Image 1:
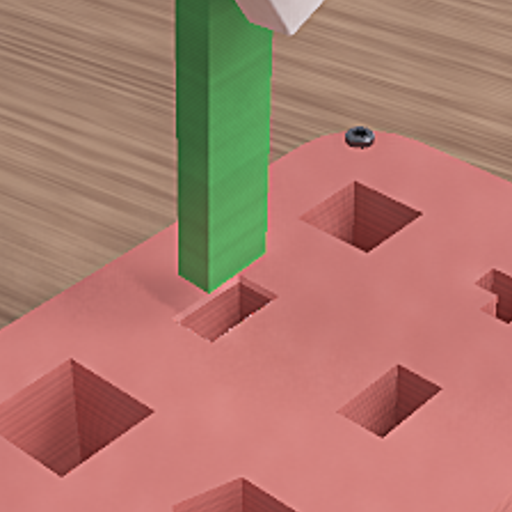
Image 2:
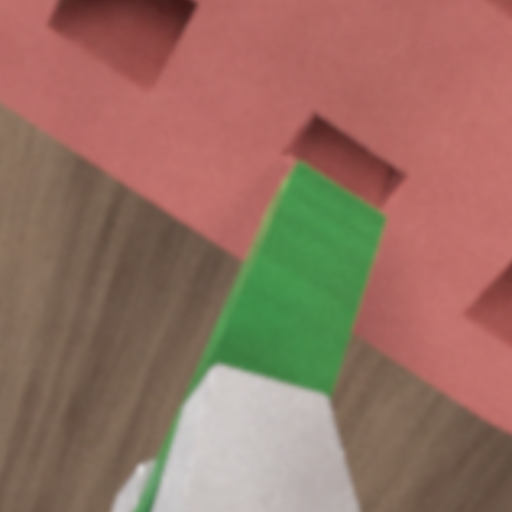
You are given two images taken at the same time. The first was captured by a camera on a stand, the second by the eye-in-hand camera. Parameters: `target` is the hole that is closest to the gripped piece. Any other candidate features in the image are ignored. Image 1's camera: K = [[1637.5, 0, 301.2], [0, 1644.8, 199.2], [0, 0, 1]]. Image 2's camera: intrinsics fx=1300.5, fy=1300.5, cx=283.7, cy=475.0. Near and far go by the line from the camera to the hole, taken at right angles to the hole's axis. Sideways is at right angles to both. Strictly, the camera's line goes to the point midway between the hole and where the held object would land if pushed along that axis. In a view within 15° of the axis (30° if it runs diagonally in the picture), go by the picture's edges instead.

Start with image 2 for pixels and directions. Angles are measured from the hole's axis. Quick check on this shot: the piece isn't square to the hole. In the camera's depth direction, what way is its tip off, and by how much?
Away from the camera, 4°
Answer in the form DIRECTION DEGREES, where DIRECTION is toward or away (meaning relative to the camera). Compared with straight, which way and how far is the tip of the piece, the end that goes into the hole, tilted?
away 4
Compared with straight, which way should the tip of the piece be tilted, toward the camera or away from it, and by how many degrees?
Toward the camera, 4°
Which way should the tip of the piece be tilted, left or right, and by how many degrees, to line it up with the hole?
Right, 3 degrees
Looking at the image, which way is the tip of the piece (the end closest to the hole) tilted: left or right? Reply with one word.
left
